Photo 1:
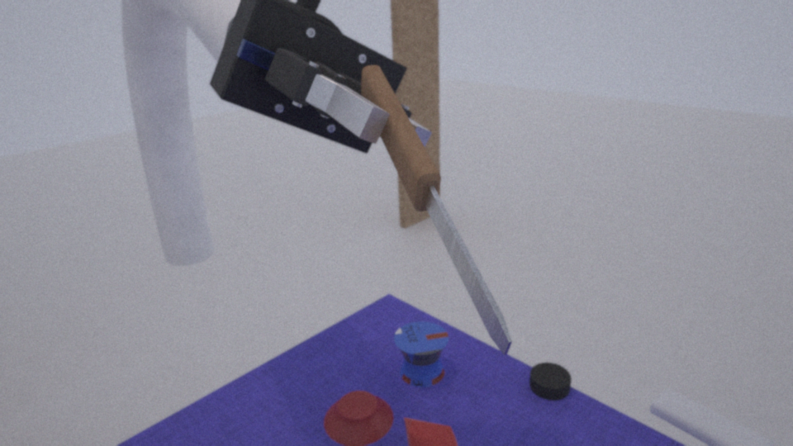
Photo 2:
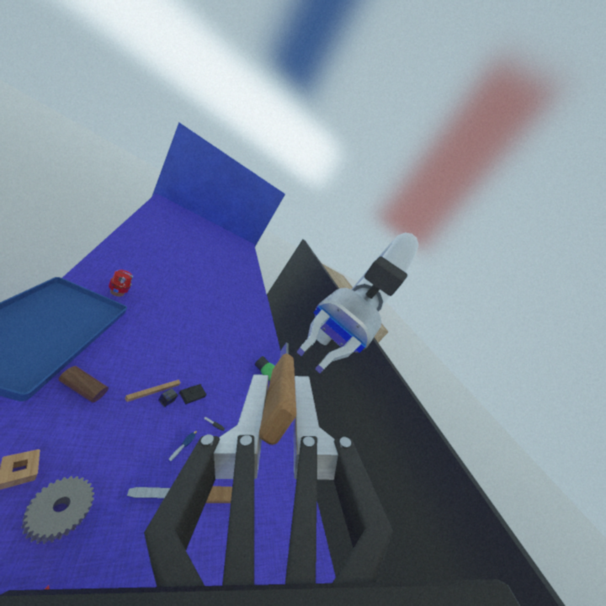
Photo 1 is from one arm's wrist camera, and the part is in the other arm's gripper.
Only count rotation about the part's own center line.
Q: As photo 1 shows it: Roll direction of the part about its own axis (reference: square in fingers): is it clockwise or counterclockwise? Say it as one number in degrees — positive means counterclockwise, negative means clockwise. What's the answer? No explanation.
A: 31
